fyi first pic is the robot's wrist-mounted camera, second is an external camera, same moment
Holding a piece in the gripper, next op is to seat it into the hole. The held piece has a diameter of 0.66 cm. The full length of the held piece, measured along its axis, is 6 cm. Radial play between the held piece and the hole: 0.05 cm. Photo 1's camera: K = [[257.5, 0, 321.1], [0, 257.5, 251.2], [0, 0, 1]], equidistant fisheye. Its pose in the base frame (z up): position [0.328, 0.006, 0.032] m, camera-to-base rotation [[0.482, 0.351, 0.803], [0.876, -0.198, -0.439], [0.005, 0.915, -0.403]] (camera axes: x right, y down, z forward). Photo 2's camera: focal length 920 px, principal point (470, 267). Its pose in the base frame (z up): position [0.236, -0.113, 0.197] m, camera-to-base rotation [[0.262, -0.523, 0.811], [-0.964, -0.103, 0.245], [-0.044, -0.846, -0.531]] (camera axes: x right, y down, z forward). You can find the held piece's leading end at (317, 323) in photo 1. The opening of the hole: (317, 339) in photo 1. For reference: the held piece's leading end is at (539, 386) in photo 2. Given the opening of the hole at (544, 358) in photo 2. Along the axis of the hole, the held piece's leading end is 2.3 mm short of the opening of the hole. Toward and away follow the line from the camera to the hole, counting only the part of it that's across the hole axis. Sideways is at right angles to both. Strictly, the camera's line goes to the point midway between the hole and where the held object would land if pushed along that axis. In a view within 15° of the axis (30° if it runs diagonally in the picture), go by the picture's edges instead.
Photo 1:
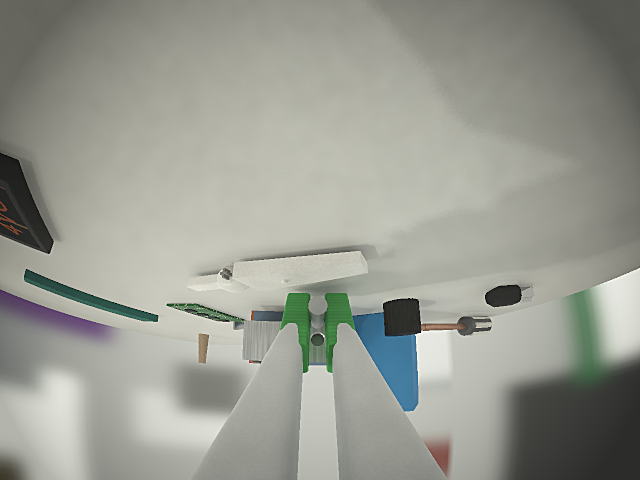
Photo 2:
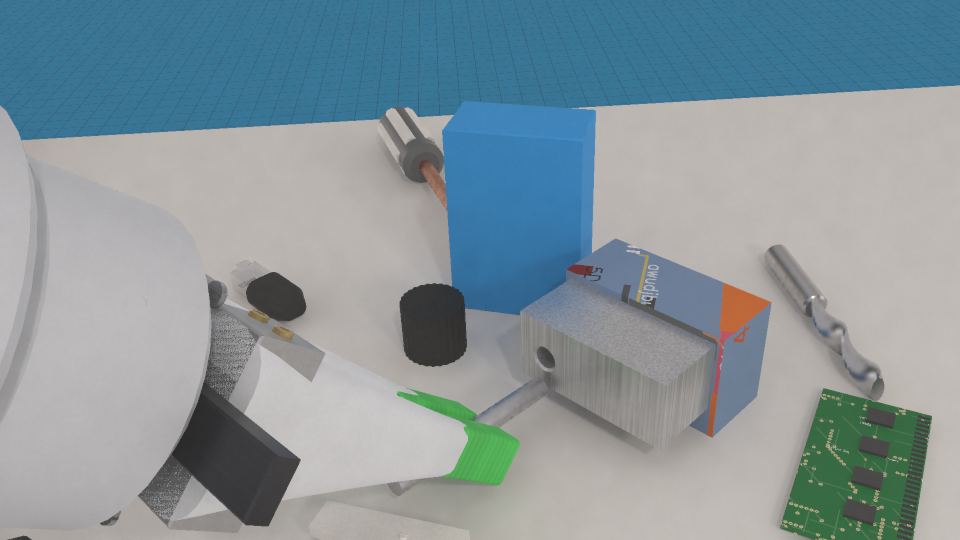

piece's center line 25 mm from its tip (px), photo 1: (317, 317)
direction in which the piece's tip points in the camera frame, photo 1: [-0.02, 0.37, 0.93]
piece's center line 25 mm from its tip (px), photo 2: (483, 424)
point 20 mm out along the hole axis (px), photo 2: (499, 389)
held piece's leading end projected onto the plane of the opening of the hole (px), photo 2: (544, 383)
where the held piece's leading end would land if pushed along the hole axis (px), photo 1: (317, 323)
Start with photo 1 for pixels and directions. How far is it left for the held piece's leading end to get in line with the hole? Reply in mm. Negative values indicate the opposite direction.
-0.3
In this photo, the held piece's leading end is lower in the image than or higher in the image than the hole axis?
higher
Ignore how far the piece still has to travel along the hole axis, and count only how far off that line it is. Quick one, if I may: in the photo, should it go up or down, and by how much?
Down, 9.5 mm
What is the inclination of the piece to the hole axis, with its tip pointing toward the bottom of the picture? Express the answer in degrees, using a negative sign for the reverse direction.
-2
